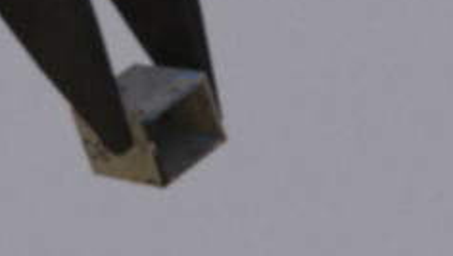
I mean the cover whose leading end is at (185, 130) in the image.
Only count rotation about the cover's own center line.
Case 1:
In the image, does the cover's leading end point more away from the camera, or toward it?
Toward
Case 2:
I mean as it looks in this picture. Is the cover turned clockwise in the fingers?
No
